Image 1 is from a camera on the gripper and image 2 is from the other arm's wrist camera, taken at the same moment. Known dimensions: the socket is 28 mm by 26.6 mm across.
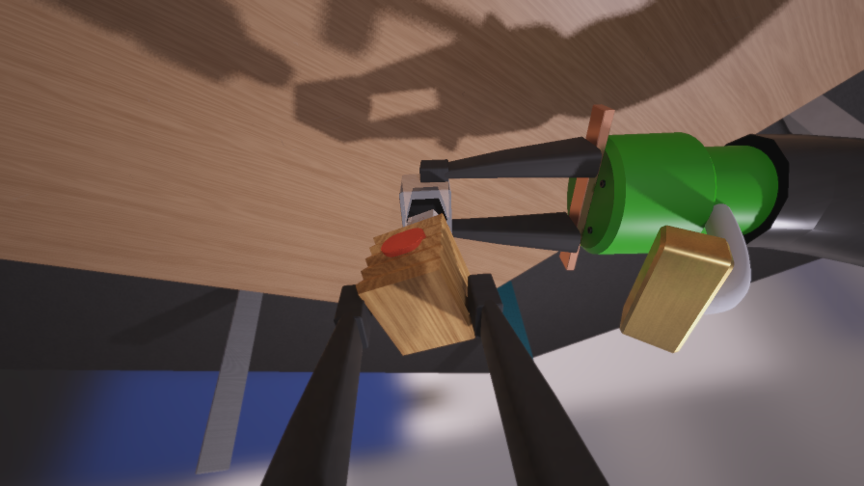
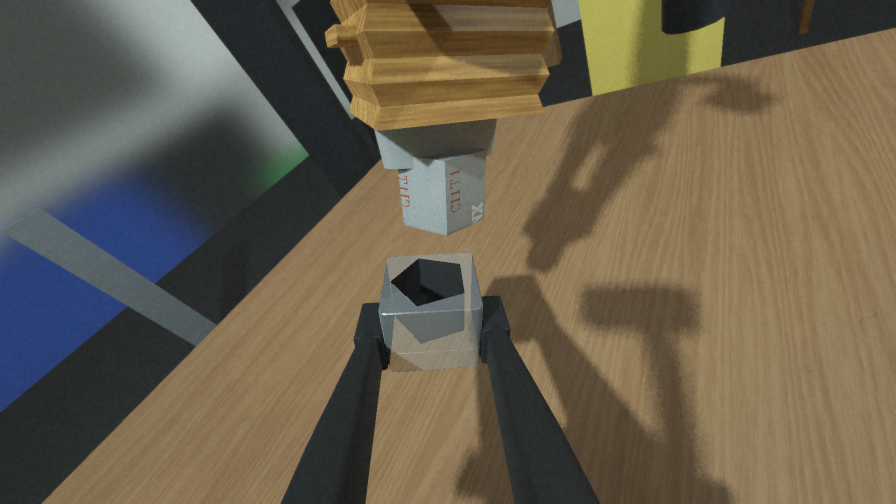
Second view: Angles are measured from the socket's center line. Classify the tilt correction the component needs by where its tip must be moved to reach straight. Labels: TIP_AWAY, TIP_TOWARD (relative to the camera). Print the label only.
TIP_AWAY

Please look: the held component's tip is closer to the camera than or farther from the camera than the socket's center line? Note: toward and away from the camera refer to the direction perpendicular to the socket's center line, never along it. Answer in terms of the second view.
Closer

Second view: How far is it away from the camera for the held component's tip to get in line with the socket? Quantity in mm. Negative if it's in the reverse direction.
1.2

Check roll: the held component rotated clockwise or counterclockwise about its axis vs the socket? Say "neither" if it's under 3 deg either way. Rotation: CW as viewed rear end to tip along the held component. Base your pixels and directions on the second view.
Counterclockwise

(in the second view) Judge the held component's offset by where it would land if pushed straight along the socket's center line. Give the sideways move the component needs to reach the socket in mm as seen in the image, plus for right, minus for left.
-5.6 mm
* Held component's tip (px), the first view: (428, 227)
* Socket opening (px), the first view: (426, 215)
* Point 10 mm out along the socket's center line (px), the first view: (426, 222)
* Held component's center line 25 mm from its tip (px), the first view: (425, 252)
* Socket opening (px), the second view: (430, 279)
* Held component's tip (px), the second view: (443, 218)
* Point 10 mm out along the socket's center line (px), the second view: (428, 257)
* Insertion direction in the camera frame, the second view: [0.02, 0.83, 0.56]
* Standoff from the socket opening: 26.0 mm
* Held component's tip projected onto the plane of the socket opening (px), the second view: (445, 280)
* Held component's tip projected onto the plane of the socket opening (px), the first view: (427, 207)

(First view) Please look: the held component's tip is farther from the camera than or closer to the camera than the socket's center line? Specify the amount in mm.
5.6 mm closer
